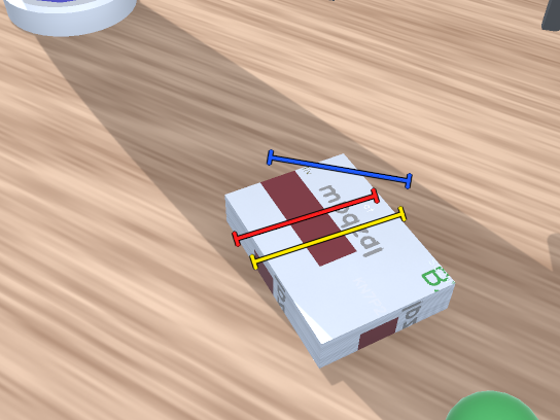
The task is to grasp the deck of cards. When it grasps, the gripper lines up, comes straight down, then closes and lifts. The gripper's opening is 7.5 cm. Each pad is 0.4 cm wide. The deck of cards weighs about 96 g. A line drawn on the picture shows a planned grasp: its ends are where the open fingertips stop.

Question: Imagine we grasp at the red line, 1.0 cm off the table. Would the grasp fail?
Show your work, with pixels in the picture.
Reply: Open fingertips: (236, 238) and (375, 195)
Way in: clear.
The fingers overlap it by 0.9 cm from their tips.
Width at the pads: 6.7 cm
Once gripped, the pads press on it about 5° from head-on.
Weight: about 96 g
Center of mass: (332, 249), 2.3 cm horizontally from the middle of where it's gripped
The pads can hold that.
Answer: No
